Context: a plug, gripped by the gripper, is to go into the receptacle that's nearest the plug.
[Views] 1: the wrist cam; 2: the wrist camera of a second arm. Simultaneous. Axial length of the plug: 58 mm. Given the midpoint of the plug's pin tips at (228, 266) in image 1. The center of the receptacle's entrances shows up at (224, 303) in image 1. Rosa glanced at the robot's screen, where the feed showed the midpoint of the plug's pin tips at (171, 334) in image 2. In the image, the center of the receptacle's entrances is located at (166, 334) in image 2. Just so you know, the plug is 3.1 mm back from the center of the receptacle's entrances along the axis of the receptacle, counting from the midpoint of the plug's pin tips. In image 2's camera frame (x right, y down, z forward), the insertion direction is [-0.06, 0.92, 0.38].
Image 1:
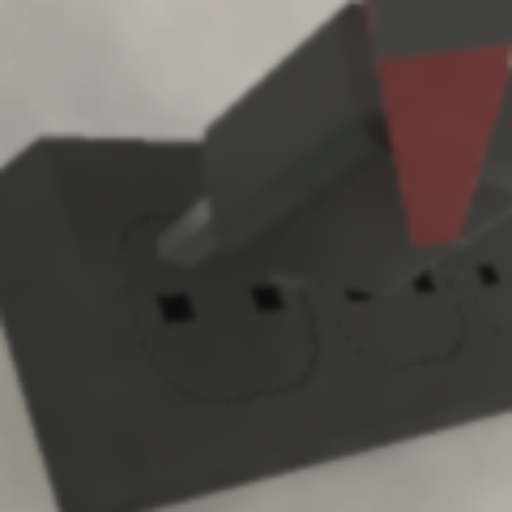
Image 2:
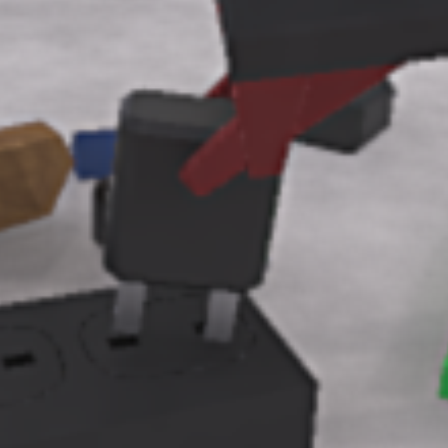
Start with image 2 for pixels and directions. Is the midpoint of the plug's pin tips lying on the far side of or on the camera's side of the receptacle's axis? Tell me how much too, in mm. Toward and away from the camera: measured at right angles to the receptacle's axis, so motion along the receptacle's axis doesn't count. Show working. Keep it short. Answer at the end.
Image 2: tip at (171, 334), receptacle at (166, 334)
Image 1: tip at (228, 266), receptacle at (224, 303)
Let g be the gap along the axis, d the offset away from image 2's camera, and s the offset to the right in image 2
s ≈ 1.1 mm
In image 2 it looks -0.1 mm out along the axis: 0.85 g + 0.53 d = -0.1
In image 1 it looks 3.9 mm out along the axis: 0.76 g - 0.39 d - 0.52 s = 3.9
Solving: g = 3.2 mm, d = -5.3 mm
So: 5.3 mm to the camera's side

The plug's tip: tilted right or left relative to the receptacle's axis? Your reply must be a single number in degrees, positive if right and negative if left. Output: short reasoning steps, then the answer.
Tip at (171, 334)
50 mm back along its center line: (200, 143)
If it were straight, that would be at (176, 142)
The difference has a component of 24.2 px right
At about 4.47 px/mm, that's 24.2 / 4.47 = 5.4 mm
Its back end leans asin(5.4 / 50) = 6° that way, so its tip points left
So: -6

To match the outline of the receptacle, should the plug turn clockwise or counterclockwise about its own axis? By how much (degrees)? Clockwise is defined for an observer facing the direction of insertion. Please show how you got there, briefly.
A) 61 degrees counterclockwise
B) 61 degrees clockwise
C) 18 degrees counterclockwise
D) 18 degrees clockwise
Across its tip, its midline runs from (112, 329) to (229, 339)
Matched to the receptacle, that would run from (114, 339) to (225, 330)
So it's rolled about 18° clockwise
So: C

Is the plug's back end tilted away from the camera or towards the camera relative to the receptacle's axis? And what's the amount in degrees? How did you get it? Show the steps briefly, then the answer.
If it were straight, the plug would be seen about 58° from end-on
It's seen about 59° from end-on
Its back end leans 59 - 58 = 1° away from the camera, so its tip points towards the camera
So: 1 degree away
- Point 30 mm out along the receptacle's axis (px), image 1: (348, 224)
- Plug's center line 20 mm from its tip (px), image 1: (299, 211)
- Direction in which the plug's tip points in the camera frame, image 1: [-0.67, 0.48, 0.57]
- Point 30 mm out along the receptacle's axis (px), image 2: (169, 225)
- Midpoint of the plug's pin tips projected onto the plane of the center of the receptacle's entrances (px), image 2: (171, 345)
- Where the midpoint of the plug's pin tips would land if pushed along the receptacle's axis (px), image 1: (216, 274)

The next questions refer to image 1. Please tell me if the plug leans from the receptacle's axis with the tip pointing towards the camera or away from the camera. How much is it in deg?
5 degrees away
